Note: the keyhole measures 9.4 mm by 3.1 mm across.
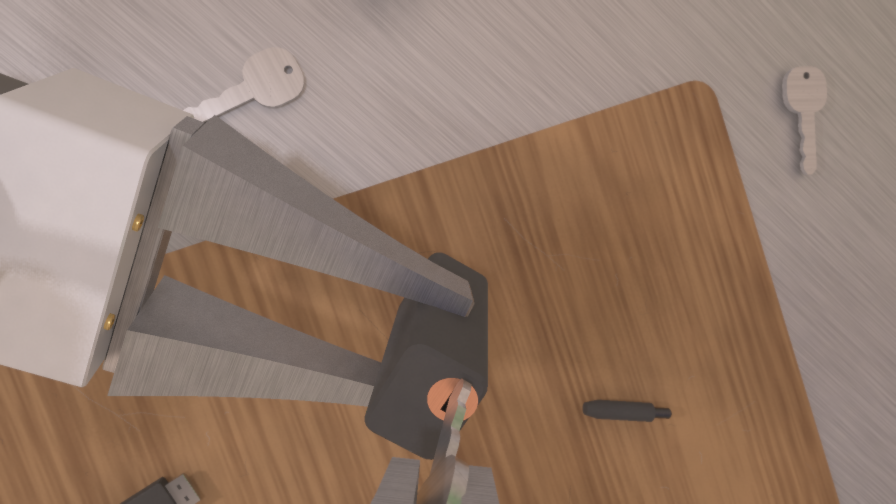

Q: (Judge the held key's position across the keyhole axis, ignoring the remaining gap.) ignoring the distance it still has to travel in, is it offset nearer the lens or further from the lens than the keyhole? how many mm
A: nearer the lens, 6 mm
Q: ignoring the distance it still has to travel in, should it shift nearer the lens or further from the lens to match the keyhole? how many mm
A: further from the lens, 6 mm
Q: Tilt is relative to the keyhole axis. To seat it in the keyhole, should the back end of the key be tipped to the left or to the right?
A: right
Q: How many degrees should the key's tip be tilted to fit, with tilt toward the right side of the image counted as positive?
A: -6°
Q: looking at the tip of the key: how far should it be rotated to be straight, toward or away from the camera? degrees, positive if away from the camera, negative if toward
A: +10°
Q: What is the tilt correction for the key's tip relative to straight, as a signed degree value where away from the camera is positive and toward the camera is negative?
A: +10°
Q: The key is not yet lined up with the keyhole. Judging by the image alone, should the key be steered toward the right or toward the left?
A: Toward the left
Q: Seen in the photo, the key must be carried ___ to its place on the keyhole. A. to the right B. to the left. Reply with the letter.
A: B
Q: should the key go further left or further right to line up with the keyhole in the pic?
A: further left
